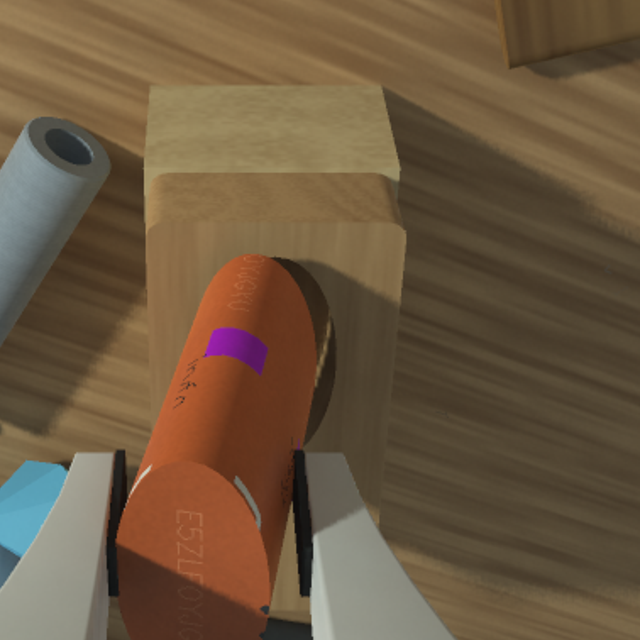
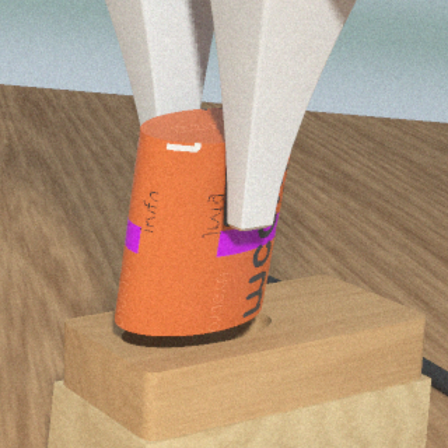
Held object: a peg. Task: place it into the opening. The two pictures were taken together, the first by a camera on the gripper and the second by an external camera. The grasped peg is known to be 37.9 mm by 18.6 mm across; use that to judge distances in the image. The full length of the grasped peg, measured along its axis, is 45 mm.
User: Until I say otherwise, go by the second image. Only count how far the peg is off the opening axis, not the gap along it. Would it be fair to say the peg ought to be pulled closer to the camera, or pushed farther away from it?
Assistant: pushed
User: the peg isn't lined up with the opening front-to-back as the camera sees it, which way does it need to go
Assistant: back, away from the camera
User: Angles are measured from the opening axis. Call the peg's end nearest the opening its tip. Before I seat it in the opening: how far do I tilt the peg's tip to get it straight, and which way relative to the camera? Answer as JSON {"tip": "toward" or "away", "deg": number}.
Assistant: {"tip": "toward", "deg": 9}
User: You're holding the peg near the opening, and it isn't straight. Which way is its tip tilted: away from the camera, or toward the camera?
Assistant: away
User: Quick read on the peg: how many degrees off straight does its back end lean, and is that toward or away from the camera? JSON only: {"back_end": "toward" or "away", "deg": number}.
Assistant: {"back_end": "toward", "deg": 9}
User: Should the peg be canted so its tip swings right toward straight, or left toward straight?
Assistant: Right
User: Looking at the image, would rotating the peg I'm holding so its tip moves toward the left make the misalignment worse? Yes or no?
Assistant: Yes
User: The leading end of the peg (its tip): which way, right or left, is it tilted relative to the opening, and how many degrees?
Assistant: Left, 6°
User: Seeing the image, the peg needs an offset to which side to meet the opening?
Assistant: The right
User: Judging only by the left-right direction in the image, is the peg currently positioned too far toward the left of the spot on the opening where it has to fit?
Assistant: Yes
